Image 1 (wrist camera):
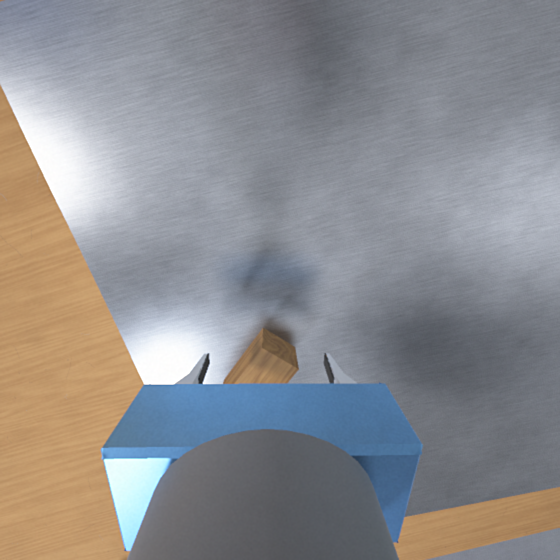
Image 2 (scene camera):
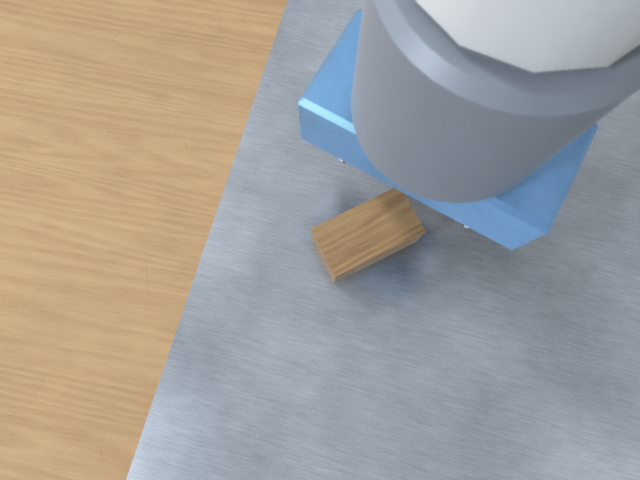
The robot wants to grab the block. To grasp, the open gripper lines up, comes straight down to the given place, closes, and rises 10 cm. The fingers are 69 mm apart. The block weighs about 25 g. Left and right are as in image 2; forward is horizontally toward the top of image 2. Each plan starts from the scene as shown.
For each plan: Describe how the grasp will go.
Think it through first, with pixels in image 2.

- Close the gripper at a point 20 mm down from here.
Open fingertips: (345, 171) and (453, 229)
Their height above the table: 13 mm
Way in: clear.
The fingers overlap it by 13 mm from their tips.
They meet a corner or a slope.
That's too steep for friction to hold.
Answer: It slips out as the fingers close.

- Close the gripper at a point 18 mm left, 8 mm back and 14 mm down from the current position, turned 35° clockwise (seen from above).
Open fingertips: (340, 156) and (395, 265)
Their height above the table: 20 mm
Way in: clear.
The fingers overlap it by 7 mm from their tips.
Width at the pads: 29 mm
Once gripped, the pads press on it about 5° from head-on.
Weight: about 25 g
Center of mass: (365, 235), 6 mm horizontally from the middle of where it's gripped
The pads can hold that.
Answer: It's held firmly, and lifts cleanly.

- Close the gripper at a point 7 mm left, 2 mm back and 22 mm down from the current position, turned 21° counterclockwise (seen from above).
Open fingertips: (325, 196) and (445, 213)
Their height above the table: 11 mm
Way in: clear.
The fingers overlap it by 15 mm from their tips.
They meet a corner or a slope.
That's too steep for friction to hold.
Answer: It slips out as the fingers close.

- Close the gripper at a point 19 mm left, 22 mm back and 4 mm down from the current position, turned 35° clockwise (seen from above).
Open fingertips: (340, 174) and (398, 290)
Their height above the table: 29 mm
Way in: clear.
Between the pads: nothing. They close 3 mm short of it.
Answer: The fingers miss it, and close on air.

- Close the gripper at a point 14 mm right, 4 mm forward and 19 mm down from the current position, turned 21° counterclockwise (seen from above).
Open fingertips: (362, 183) and (483, 200)
Their height above the table: 14 mm
Way in: clear.
The fingers overlap it by 12 mm from their tips.
They only catch its edge, so the first finger pushes it aside.
Answer: A finger catches its edge, and pushes it aside.

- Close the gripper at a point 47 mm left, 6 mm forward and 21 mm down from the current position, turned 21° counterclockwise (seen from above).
Open fingertips: (256, 182) and (375, 199)
Their height above the table: 12 mm
Way in: a finger hits the block at (377, 197).
Answer: A finger hits the block on the way in.
